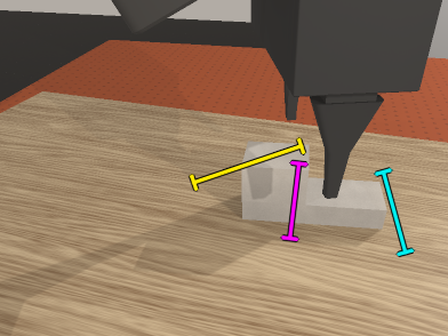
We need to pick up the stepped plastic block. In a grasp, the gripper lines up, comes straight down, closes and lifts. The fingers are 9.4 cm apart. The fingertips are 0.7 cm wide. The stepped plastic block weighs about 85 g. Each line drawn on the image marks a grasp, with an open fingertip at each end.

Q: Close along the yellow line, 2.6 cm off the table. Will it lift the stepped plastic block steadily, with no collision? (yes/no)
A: no
